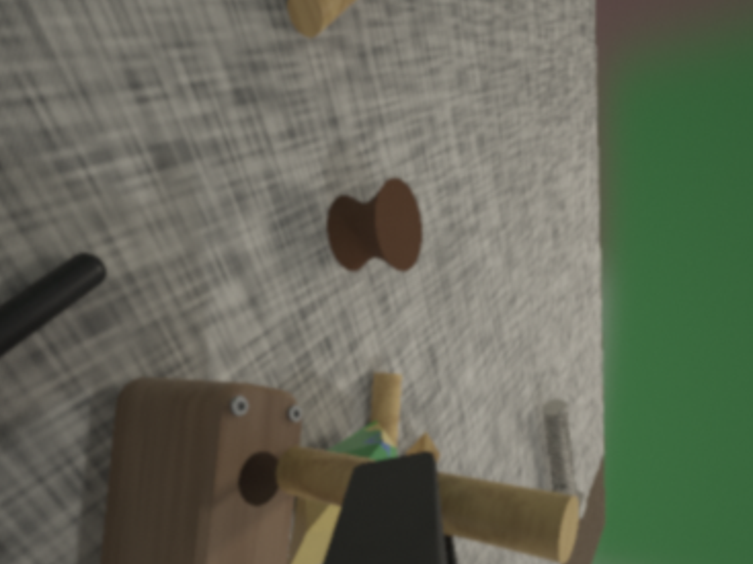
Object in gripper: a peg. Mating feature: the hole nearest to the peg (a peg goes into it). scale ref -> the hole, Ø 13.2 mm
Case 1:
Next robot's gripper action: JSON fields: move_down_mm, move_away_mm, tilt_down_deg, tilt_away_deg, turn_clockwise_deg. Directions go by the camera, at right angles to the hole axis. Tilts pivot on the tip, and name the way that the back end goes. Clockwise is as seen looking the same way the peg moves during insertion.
{"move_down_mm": 3.7, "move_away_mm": -10.1, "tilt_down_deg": -1, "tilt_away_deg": 0, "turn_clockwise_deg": 0}
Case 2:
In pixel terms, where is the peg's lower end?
[294, 470]
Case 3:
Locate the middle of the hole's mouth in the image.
[260, 478]
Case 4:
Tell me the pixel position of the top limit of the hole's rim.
[267, 451]
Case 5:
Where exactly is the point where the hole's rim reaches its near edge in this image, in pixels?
[239, 474]
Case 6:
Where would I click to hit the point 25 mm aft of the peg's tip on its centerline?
[374, 487]
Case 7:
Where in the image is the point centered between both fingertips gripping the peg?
[404, 492]
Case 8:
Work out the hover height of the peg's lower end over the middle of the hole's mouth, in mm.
0.3
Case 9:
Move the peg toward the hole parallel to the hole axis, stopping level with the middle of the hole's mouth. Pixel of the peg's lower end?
[293, 469]
